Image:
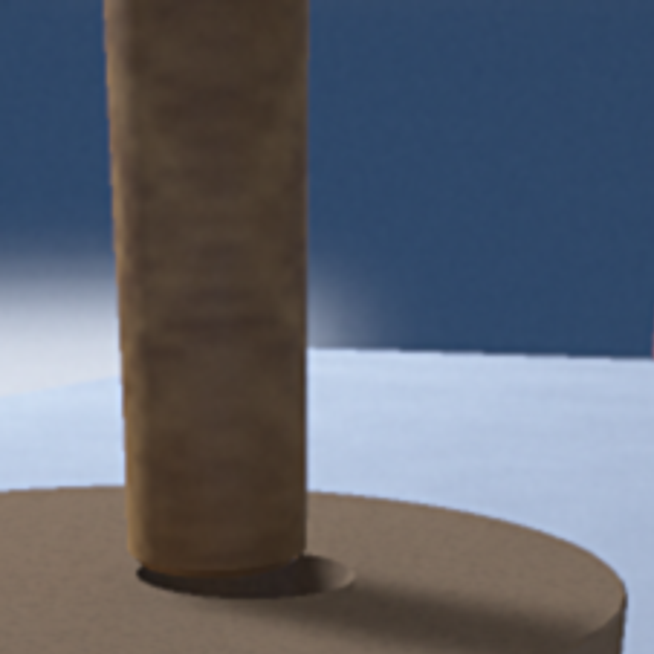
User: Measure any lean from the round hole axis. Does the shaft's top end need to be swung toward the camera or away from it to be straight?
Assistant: The top end needs to be swung away from the camera.

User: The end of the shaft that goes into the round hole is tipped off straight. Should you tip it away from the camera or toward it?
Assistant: toward

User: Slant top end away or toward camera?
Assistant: away

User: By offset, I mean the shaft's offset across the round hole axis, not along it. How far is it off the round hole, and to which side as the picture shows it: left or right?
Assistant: 2.4 mm to the left

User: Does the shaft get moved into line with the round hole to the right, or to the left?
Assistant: right

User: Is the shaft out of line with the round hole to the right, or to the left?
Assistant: left

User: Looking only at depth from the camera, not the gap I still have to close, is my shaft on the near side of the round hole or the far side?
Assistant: It's on the near side.
